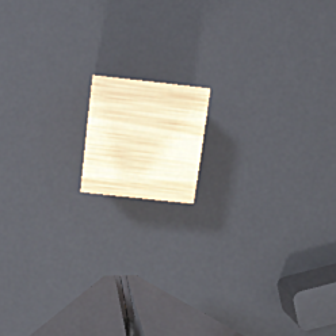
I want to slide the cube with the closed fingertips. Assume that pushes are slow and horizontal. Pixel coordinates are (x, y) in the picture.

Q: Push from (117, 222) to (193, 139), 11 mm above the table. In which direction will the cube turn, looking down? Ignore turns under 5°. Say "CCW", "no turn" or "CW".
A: CCW
